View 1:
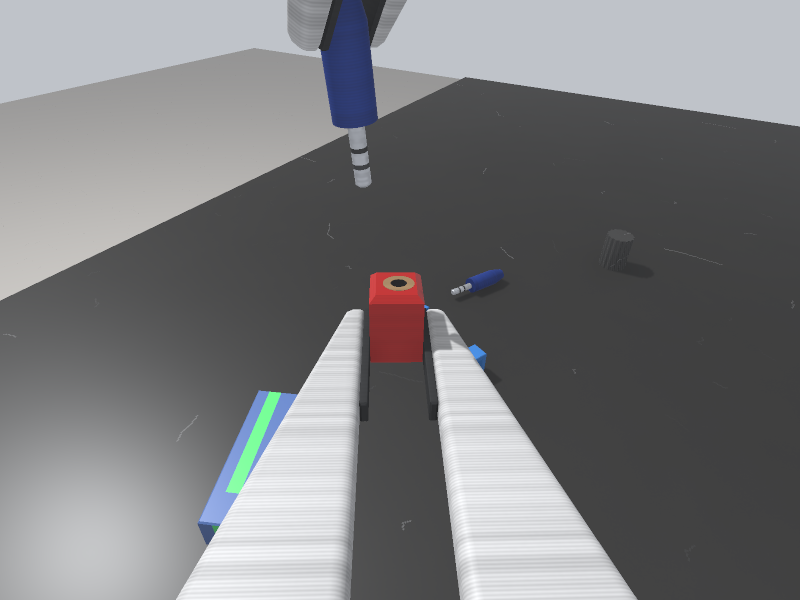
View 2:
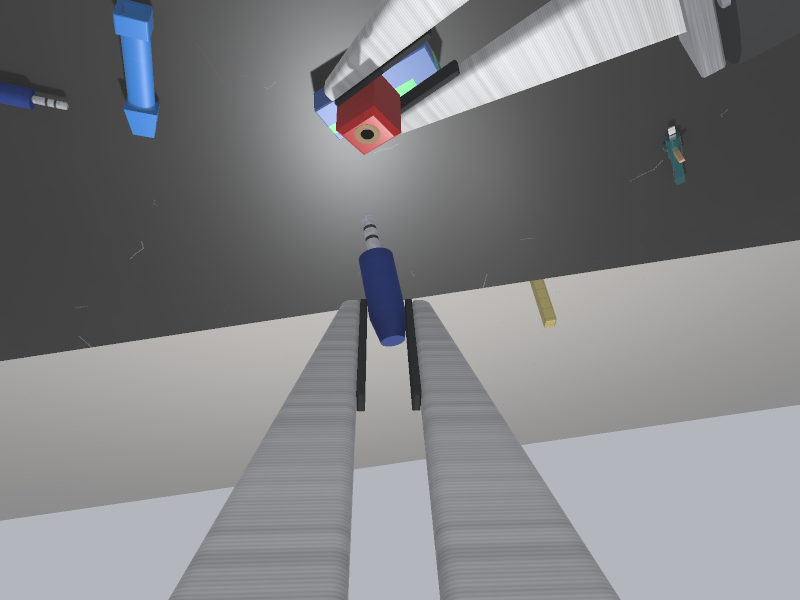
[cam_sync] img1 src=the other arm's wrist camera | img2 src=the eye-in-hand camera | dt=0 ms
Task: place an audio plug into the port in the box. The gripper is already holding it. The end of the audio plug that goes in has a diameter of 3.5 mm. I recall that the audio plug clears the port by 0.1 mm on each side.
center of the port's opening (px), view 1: [398, 283]
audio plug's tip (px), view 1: [363, 185]
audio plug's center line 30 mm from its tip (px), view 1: [343, 30]
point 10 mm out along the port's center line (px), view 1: [399, 242]
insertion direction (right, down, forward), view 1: [-0.01, 0.87, 0.50]
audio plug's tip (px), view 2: [367, 216]
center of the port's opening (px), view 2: [367, 134]
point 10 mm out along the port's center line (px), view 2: [367, 161]
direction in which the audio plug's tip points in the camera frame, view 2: [-0.19, -0.86, 0.47]
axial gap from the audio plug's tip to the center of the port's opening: 20.9 mm
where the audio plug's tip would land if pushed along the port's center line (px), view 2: [367, 159]
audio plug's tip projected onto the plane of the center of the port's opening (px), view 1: [366, 271]
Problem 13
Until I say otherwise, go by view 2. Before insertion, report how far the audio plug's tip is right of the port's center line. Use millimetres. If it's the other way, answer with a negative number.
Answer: +0.2
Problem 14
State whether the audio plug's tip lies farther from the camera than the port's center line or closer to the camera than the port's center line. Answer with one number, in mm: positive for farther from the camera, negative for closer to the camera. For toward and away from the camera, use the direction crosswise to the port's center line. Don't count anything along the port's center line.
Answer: +9.8
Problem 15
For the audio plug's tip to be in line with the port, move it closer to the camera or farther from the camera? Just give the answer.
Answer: closer
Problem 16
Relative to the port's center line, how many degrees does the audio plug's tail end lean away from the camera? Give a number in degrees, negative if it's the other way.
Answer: -1.2
